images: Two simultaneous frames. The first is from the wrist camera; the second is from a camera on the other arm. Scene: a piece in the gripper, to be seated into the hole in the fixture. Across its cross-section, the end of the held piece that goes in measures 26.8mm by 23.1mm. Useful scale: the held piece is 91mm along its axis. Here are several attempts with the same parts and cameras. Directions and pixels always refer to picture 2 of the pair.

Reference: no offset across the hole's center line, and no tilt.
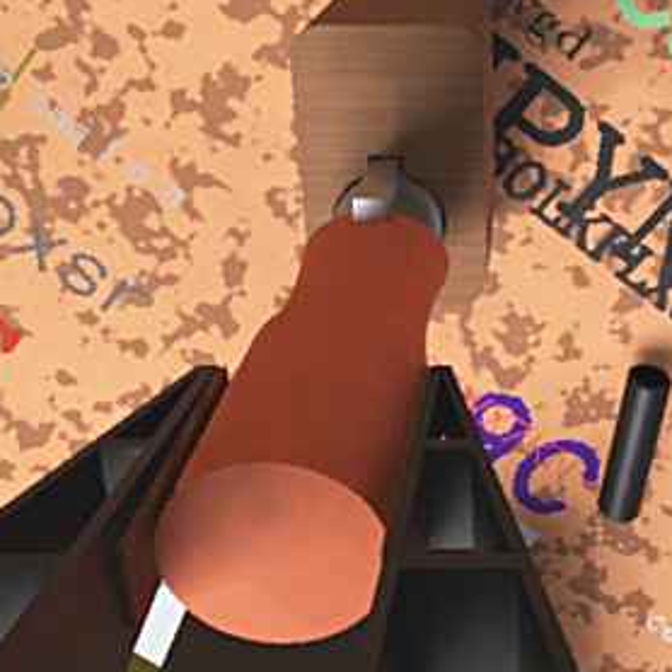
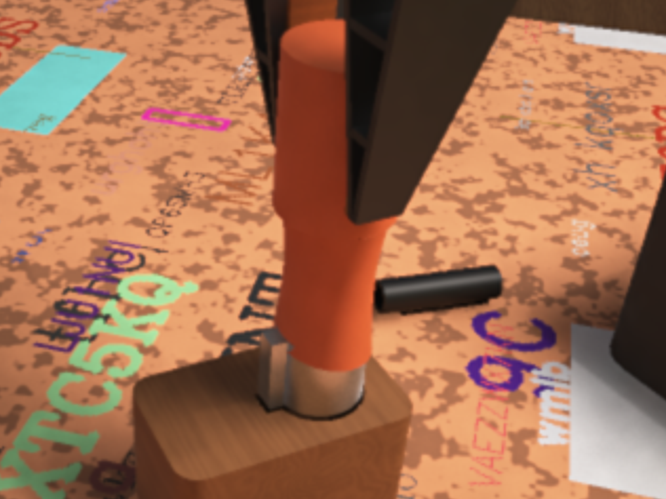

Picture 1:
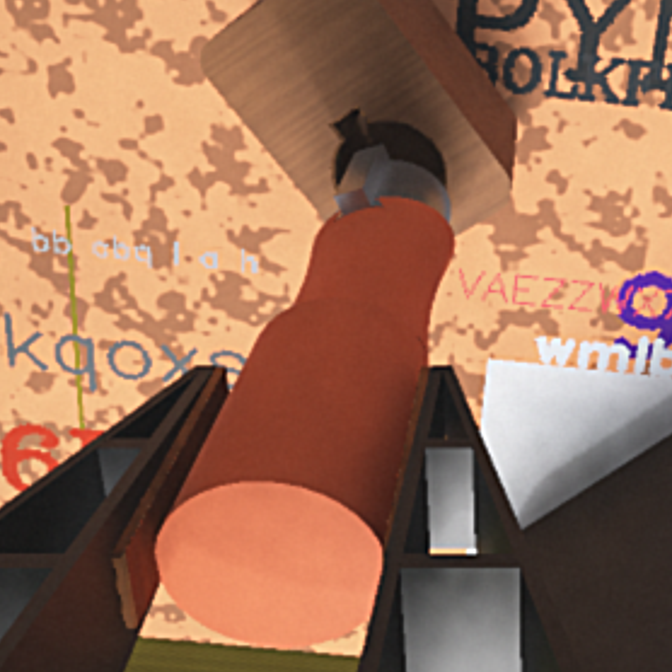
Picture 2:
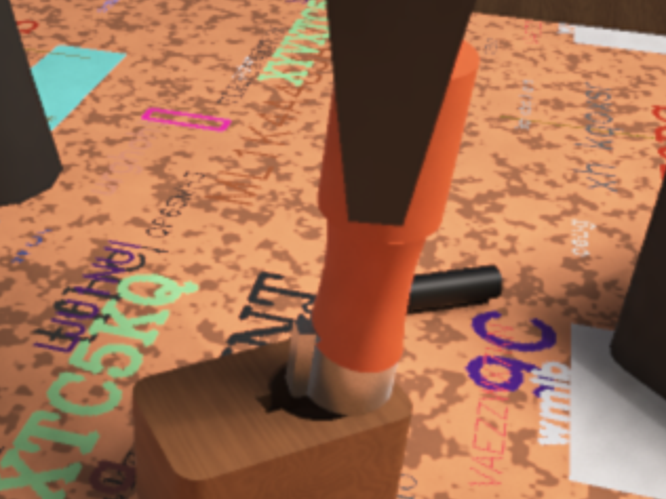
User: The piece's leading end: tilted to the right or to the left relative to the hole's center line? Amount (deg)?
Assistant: Left, 2.7°
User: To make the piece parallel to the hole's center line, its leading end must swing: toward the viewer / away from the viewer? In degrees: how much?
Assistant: Toward, 1.2°
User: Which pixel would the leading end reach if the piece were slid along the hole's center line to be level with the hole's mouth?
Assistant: (345, 387)
